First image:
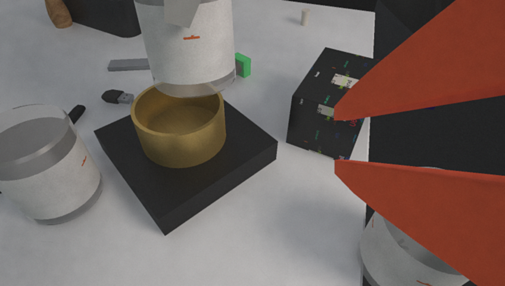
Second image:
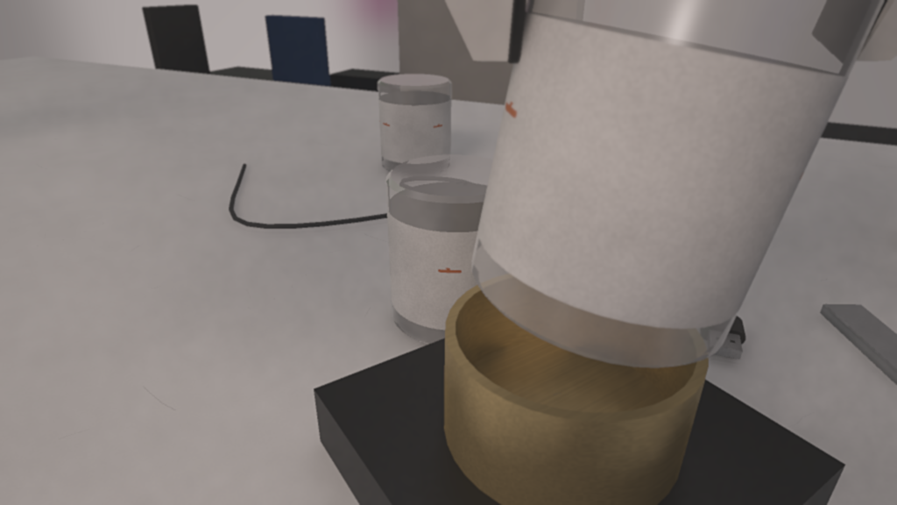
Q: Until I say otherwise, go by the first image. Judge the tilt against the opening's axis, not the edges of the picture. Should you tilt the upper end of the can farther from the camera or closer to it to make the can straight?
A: closer

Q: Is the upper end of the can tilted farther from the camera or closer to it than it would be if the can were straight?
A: farther

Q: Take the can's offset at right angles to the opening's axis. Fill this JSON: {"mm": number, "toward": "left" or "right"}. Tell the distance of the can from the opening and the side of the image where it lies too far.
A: {"mm": 15.5, "toward": "right"}

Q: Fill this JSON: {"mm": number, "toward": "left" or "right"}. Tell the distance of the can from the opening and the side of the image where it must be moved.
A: {"mm": 15.5, "toward": "left"}

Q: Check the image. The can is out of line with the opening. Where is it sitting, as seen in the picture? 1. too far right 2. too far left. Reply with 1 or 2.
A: 1
